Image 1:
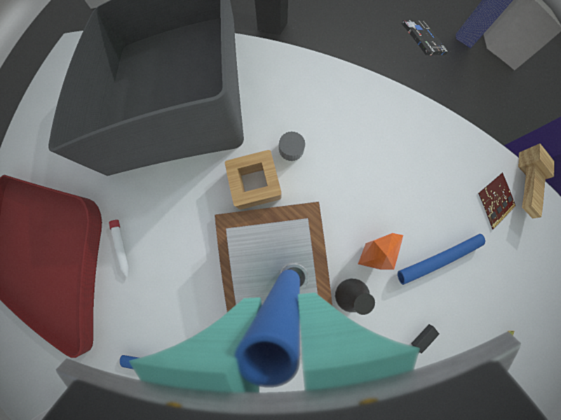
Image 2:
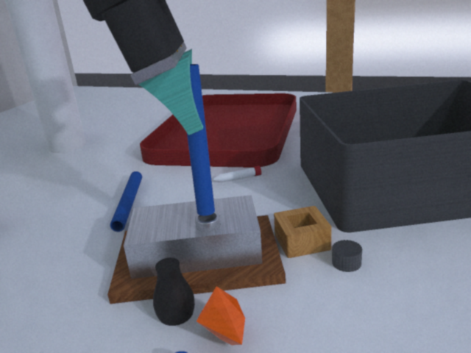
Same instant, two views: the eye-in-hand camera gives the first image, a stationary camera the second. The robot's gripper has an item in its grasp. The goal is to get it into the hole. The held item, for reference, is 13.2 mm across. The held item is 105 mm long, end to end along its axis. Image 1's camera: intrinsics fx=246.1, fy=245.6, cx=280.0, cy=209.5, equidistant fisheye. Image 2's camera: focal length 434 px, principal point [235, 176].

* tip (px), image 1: [288, 280]
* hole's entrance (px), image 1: [294, 278]
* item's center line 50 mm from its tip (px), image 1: [283, 299]
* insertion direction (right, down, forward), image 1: [0.00, 0.13, 0.99]
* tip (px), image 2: [206, 211]
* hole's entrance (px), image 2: [207, 216]
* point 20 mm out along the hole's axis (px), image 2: [204, 192]
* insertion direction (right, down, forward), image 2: [0.08, 0.90, 0.43]
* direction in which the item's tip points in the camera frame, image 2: [0.08, 0.93, 0.35]
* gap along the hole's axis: 2.4 mm
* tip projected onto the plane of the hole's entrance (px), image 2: [206, 214]
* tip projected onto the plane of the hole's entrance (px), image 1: [288, 279]

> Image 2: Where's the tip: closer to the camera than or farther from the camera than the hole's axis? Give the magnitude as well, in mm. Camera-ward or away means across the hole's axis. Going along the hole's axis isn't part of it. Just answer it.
farther, 3.5 mm

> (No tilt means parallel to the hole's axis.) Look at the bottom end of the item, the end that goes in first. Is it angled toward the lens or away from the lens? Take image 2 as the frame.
toward

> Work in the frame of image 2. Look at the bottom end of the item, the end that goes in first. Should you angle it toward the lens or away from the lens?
away

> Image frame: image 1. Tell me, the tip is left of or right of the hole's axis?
left

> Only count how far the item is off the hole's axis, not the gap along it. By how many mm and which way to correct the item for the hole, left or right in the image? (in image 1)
3.4 mm right
